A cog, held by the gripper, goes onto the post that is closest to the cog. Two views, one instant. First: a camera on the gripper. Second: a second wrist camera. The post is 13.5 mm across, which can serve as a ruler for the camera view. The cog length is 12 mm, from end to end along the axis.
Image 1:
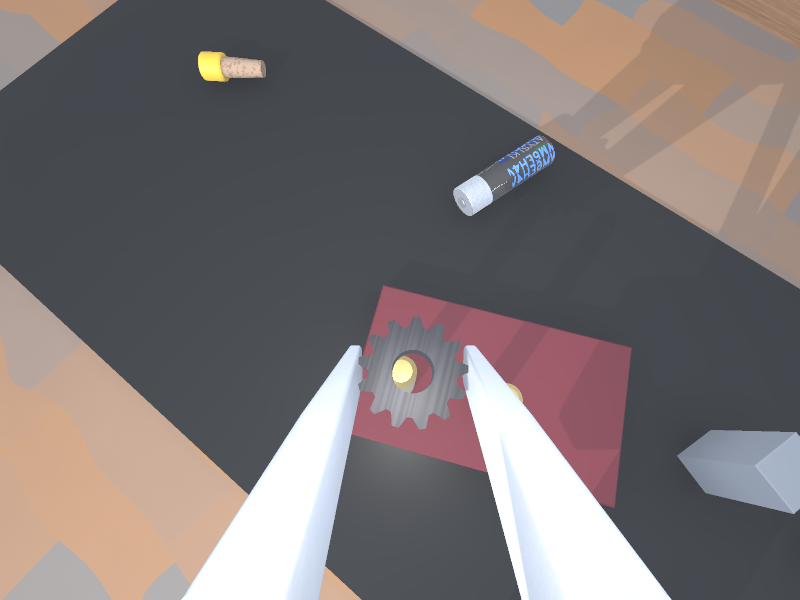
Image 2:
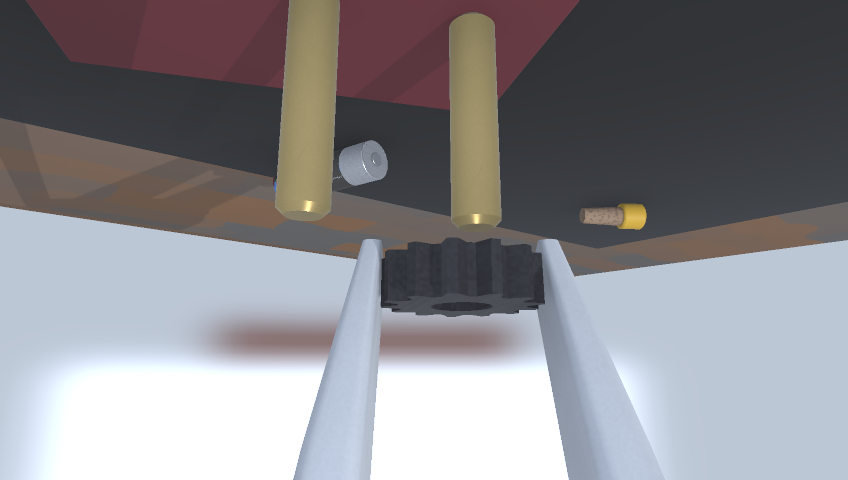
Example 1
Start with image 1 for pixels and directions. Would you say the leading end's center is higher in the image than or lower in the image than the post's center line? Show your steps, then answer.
Leading end at [412, 373], post at [401, 370]
Gap along the axis ≈ 8.9 mm
Pushed straight on, it lands at [411, 375]
Its miss has a component of 5.0 px toward the bottom of the picture
Scale that way ≈ 2.41 px/mm
Offset = 5.0 / 2.41 = 2.1 mm
Final answer: Lower
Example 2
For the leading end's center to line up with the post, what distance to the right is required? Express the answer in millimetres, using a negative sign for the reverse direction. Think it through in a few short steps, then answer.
Leading end at [412, 373], post at [401, 370]
Gap along the axis ≈ 8.9 mm
Pushed straight on, it lands at [411, 375]
Its miss has a component of 10.8 px to the right
Scale that way ≈ 2.39 px/mm
Offset = 10.8 / 2.39 = 4.5 mm
Final answer: -4.5
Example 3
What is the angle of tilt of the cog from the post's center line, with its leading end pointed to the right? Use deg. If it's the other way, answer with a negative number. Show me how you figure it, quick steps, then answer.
Leading end at [412, 373]
10 mm back along its center line: [412, 371]
If it were straight, that would be at [412, 370]
The difference has a component of 0.0 px to the right
At about 2.67 px/mm, that's 0.0 / 2.67 = 0.0 mm
Its rear end leans asin(0.0 / 10) = 0° that way
Final answer: 0
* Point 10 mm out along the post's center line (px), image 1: [400, 367]
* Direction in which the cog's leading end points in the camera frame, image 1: [0.00, 0.24, 0.97]
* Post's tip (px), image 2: [476, 227]
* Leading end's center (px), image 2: [460, 258]
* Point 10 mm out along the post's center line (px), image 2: [477, 264]
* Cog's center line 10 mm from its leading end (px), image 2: [461, 297]
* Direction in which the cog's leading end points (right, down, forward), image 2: [0.00, -0.96, 0.27]
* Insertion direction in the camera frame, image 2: [0.00, -0.97, 0.23]
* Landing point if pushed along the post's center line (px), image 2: [460, 226]
